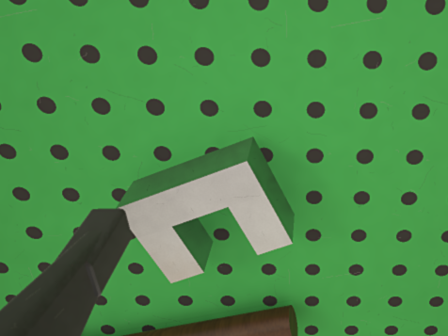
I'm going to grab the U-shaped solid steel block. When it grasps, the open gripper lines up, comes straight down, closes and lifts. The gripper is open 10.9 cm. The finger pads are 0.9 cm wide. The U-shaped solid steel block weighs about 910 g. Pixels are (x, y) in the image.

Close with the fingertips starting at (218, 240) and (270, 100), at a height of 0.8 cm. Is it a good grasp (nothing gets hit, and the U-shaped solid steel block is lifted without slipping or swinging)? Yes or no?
No
